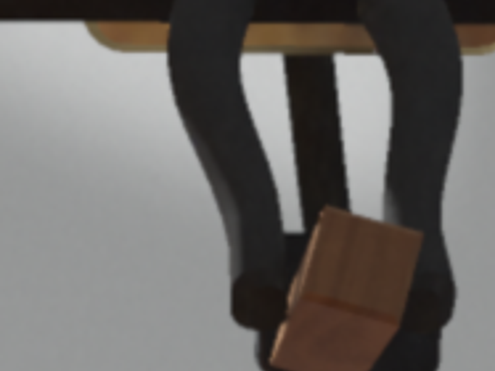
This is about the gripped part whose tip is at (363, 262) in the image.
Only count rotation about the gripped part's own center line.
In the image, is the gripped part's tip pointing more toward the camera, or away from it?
Toward

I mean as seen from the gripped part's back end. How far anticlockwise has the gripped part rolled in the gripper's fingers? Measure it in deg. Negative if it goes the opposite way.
14

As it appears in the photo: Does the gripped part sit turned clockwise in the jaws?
Yes

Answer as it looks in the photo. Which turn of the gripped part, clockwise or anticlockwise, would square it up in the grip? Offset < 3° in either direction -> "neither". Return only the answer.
Anticlockwise
